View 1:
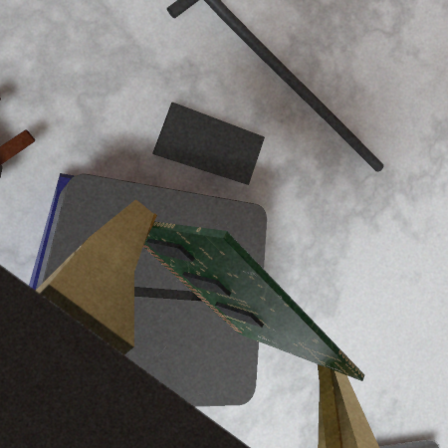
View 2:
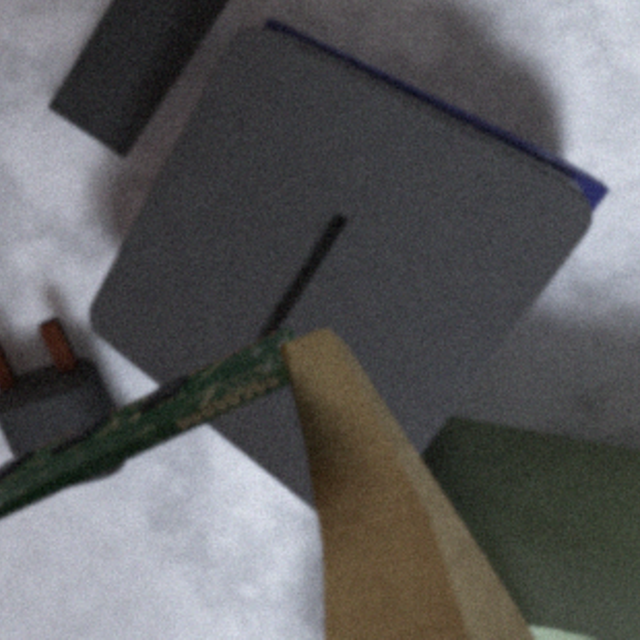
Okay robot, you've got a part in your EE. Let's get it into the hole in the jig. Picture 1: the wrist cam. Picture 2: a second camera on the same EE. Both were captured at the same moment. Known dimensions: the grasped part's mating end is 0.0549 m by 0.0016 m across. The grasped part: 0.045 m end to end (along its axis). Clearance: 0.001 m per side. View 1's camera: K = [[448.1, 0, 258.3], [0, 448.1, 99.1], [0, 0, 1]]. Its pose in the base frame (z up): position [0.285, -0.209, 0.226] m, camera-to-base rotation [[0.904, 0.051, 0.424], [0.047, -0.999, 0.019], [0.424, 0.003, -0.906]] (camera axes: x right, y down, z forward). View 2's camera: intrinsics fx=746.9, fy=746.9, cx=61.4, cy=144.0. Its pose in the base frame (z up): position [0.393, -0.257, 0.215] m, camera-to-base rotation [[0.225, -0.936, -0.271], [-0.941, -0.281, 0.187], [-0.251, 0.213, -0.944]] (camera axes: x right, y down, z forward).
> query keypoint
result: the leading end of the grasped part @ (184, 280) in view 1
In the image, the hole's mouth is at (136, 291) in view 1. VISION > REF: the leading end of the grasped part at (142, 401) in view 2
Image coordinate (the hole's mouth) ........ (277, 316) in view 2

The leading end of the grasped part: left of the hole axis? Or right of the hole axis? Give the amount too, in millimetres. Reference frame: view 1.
2.4 mm left
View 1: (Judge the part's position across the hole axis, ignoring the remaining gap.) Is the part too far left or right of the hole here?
left
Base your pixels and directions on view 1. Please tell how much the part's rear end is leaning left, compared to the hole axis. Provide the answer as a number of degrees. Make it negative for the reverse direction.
-15
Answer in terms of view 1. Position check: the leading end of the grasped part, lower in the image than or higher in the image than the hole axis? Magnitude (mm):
4.9 mm higher
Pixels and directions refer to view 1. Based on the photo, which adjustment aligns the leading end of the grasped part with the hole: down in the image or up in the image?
down
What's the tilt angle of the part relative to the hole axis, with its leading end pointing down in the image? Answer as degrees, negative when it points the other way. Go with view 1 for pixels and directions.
-8
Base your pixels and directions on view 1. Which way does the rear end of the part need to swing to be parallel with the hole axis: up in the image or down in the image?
up
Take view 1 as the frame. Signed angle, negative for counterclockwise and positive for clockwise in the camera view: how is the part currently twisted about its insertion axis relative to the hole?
29°
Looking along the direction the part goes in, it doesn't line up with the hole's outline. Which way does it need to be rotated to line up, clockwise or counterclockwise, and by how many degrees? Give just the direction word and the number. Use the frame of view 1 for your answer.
counterclockwise 29
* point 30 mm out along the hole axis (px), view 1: (158, 294)
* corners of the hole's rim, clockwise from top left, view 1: (60, 280), (204, 292), (203, 301), (58, 291)
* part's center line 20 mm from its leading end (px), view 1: (228, 293)
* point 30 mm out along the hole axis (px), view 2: (235, 353)
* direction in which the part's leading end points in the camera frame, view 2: [0.31, 0.12, 0.94]
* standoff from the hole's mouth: 60.9 mm
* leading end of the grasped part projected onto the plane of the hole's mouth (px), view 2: (254, 314)
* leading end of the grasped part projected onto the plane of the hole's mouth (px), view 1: (131, 278)
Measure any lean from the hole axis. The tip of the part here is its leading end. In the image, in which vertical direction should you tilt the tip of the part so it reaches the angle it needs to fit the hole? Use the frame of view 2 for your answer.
Up
